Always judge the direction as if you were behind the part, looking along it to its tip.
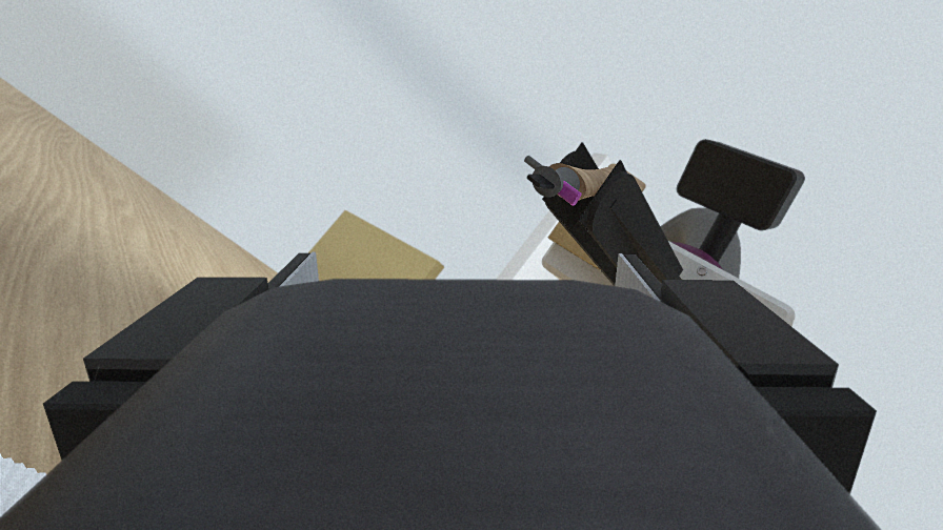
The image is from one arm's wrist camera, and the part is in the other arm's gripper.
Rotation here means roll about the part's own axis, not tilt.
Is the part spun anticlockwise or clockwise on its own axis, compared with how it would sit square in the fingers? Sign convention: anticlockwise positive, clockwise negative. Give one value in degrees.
9

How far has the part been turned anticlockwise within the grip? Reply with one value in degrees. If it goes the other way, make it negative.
9
